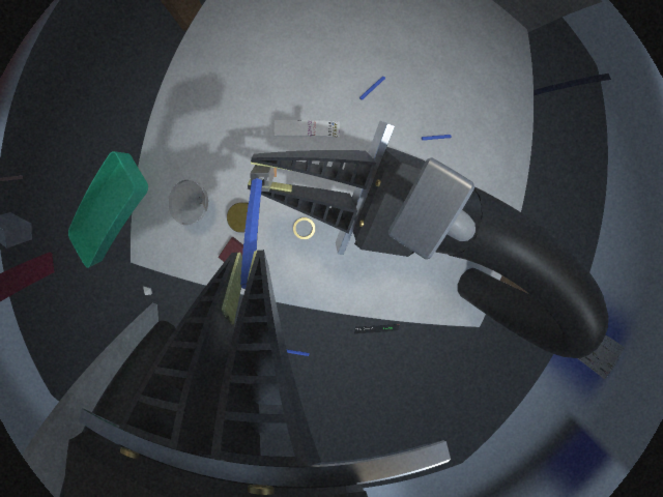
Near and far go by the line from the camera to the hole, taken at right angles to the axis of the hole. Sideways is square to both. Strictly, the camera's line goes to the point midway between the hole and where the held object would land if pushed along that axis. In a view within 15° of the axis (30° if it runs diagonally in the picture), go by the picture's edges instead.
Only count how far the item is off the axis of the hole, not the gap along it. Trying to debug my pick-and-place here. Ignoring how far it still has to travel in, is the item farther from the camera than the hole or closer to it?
Closer

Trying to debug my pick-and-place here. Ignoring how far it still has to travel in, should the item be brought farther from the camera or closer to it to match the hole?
Farther

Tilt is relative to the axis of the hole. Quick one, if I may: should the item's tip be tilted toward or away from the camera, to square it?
Away

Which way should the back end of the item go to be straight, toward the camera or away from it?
Toward the camera, by 14°.

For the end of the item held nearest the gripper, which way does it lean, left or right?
right

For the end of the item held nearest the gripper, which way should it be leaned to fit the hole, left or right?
left

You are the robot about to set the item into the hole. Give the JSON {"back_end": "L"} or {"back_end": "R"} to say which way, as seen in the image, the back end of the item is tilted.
{"back_end": "R"}
